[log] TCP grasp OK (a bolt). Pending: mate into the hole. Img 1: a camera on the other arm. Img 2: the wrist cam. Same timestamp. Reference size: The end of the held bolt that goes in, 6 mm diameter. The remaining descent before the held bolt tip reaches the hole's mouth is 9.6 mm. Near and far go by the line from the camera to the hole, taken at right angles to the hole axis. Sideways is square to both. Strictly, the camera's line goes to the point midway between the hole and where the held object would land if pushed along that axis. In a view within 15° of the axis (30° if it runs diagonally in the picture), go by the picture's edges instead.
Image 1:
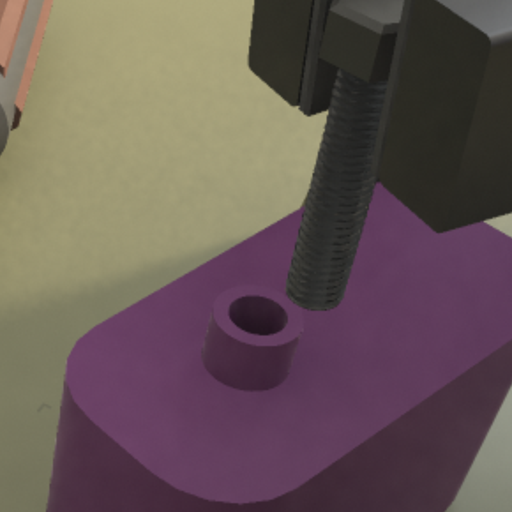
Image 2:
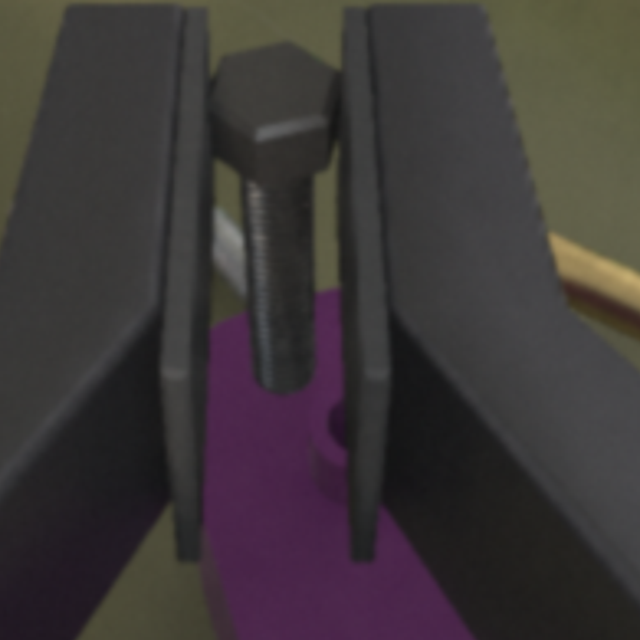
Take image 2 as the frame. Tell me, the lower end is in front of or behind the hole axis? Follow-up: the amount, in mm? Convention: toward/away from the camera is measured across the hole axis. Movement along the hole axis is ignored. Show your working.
Image 2: lower end at (283, 369), hole at (361, 422)
Image 1: lower end at (313, 293), hole at (257, 315)
Let g be the gap along the axis, d the offset away from image 2's camera, and s the offset to the right in image 2
s ≈ -7.1 mm
In image 2 it looks 4.6 mm out along the axis: 0.52 g + 0.85 d + 0.04 s = 4.6
In image 1 it looks 3.6 mm out along the axis: 0.74 g - 0.45 d + 0.5 s = 3.6
Solving: g = 9.6 mm, d = -0.1 mm
Answer: in front, 0.1 mm
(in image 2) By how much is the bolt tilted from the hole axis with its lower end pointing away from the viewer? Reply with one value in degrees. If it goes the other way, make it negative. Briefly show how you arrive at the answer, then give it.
If it were straight, the bolt would be seen about 34° from end-on
It's seen about 35° from end-on
Its upper end leans 35 - 34 = 1° away from the viewer, so its lower end points toward the viewer
Answer: -1
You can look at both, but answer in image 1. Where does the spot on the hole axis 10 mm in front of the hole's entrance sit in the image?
(276, 250)
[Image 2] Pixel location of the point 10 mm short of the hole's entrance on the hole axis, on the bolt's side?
(362, 363)
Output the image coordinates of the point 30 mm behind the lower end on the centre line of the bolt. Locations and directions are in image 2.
(275, 137)
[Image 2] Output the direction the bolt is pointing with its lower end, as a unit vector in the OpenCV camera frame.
[0.03, 0.68, 0.73]
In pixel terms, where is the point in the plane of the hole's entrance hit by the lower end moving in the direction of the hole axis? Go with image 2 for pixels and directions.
(287, 425)
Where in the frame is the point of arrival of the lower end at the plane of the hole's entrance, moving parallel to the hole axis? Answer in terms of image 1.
(293, 355)
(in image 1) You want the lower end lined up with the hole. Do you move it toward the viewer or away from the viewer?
away
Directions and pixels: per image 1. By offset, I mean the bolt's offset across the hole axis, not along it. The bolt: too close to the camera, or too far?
Too close
